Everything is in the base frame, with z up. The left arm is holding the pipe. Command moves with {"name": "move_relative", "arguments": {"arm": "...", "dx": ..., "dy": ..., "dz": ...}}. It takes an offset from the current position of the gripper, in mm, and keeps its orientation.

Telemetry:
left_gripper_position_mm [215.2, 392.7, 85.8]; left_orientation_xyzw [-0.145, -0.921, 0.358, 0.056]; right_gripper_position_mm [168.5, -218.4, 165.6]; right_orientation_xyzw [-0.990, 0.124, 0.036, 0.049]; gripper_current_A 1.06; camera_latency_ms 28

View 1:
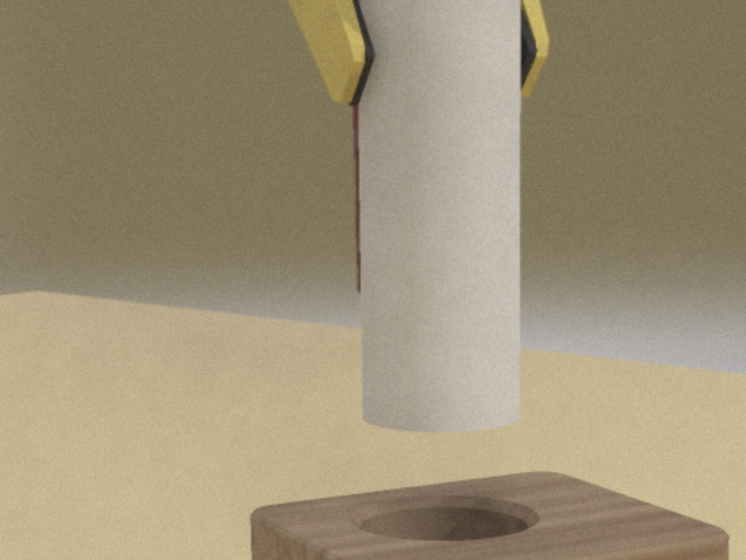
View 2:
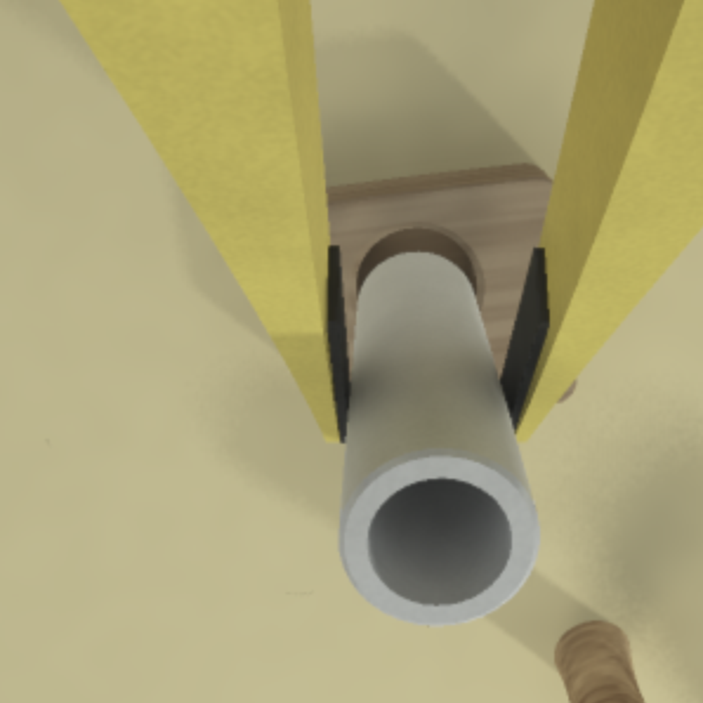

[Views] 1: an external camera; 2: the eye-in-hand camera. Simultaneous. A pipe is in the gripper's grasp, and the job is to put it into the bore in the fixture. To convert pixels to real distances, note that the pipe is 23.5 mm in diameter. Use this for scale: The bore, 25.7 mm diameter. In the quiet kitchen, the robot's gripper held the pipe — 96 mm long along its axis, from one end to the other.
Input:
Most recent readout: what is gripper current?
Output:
1.06 A
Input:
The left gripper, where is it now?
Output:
[215.2, 392.7, 85.8]
